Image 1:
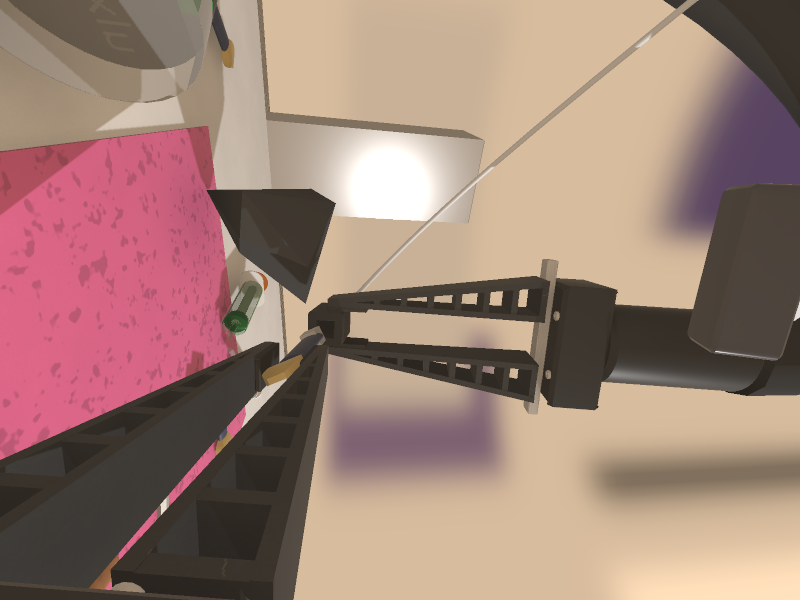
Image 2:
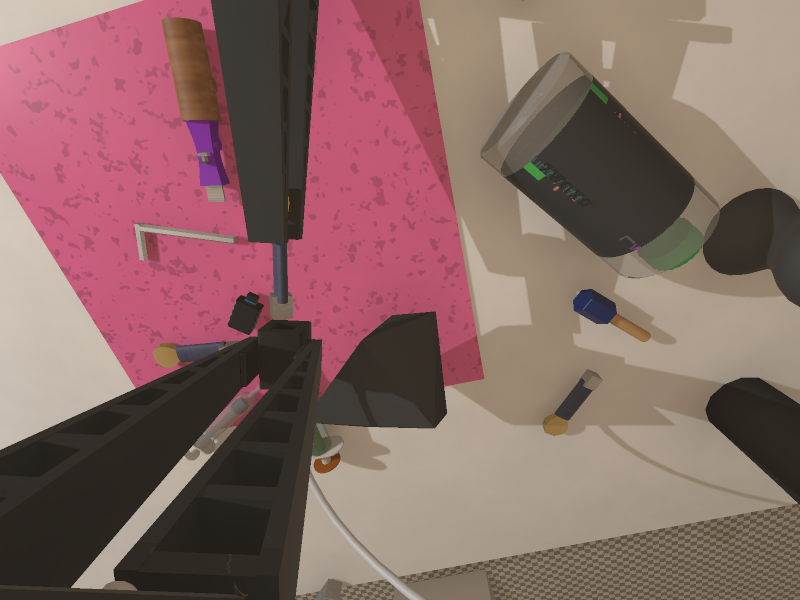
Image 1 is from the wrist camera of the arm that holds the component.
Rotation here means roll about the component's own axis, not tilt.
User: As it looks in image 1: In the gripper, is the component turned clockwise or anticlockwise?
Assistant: Anticlockwise
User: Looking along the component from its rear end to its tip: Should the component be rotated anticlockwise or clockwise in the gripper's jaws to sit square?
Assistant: Clockwise
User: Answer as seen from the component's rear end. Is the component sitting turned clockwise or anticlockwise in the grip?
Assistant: Anticlockwise
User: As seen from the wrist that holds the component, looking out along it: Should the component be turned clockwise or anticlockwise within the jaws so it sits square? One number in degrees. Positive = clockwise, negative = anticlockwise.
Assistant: 26
